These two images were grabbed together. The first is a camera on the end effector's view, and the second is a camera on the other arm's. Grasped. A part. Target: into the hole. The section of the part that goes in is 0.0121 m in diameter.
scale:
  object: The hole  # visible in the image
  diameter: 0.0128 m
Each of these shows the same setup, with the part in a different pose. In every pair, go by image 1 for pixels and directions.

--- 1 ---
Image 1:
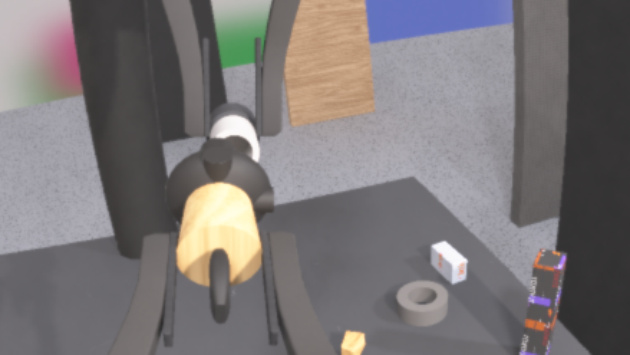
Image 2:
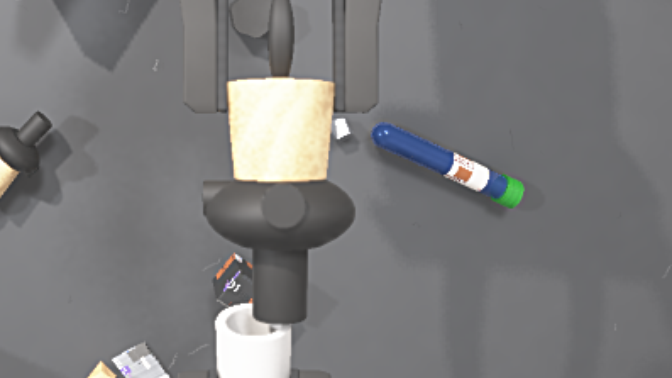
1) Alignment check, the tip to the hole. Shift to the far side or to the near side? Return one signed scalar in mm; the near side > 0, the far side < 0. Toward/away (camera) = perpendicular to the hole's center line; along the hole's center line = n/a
-1.3
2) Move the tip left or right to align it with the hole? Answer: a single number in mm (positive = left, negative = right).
-5.7

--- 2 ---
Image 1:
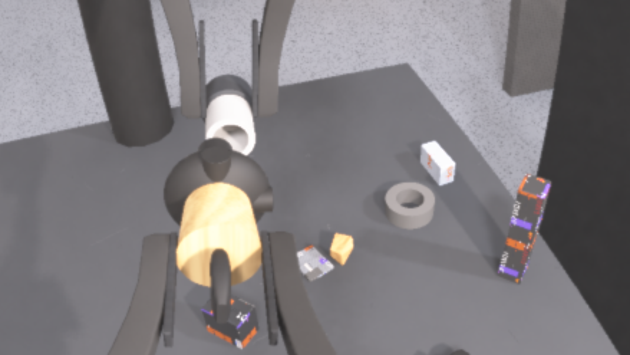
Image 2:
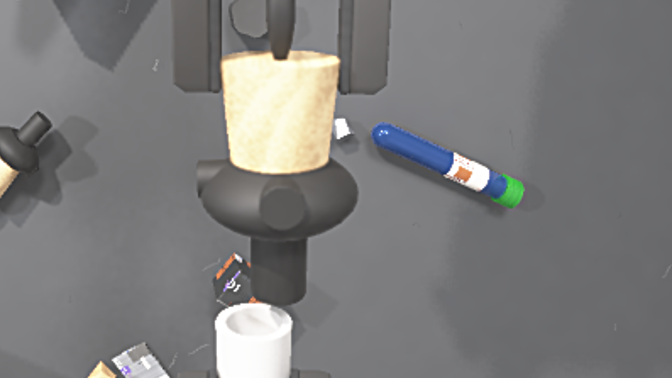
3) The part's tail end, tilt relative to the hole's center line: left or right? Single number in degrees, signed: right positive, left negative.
0
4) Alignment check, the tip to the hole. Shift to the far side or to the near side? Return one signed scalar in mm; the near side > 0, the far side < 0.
-0.3
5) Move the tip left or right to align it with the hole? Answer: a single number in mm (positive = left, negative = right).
-5.3

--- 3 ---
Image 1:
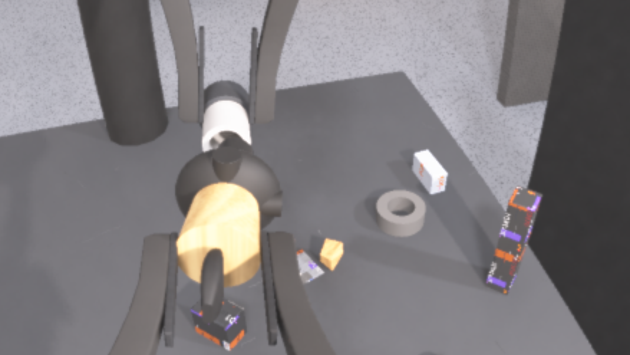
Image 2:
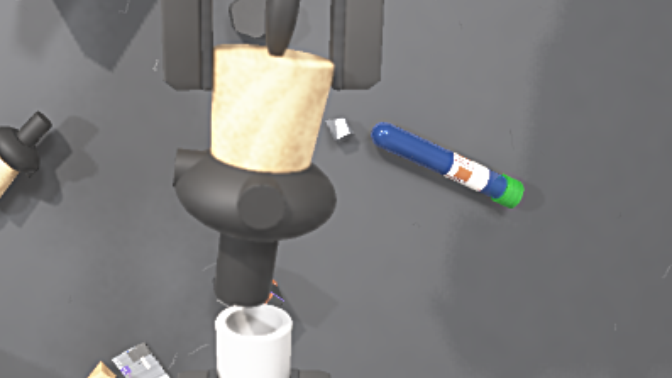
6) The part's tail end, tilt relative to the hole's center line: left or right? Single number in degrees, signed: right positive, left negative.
-7
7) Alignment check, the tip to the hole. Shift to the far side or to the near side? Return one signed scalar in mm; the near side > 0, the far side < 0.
-3.3
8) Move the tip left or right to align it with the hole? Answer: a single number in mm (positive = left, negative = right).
2.9

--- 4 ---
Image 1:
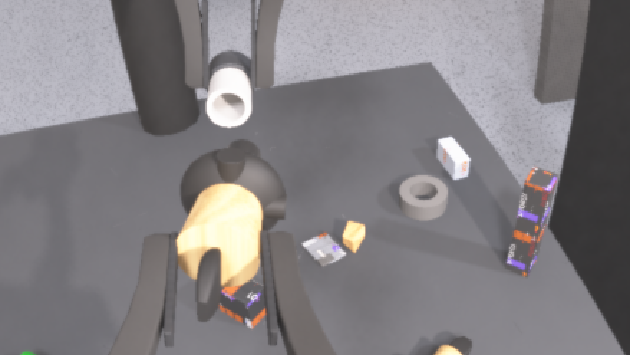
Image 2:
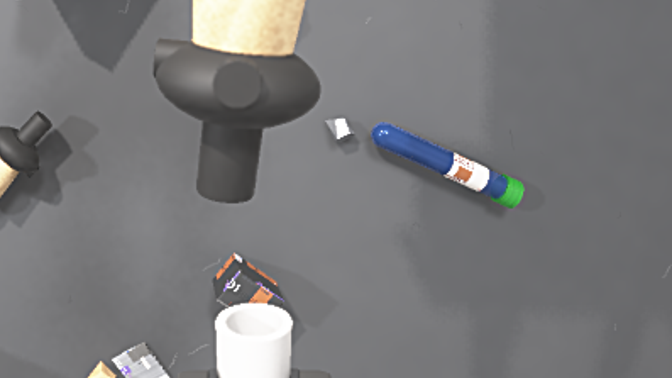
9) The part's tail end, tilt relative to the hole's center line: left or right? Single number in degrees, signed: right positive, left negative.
-7
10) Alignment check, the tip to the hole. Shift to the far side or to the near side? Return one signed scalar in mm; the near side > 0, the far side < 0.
0.7
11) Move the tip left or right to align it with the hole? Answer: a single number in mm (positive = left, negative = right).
6.0
